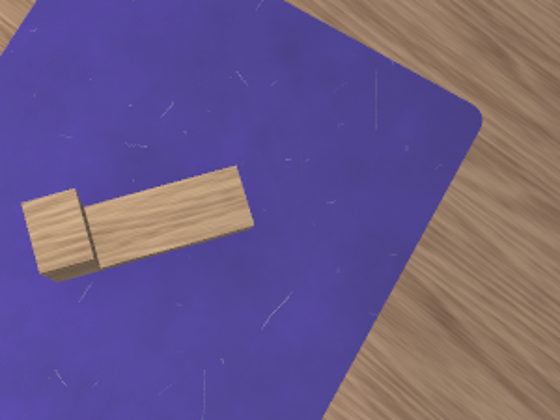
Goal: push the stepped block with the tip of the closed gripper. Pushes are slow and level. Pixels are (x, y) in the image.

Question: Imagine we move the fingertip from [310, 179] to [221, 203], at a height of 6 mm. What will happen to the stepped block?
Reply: It slides along with almost no turn.
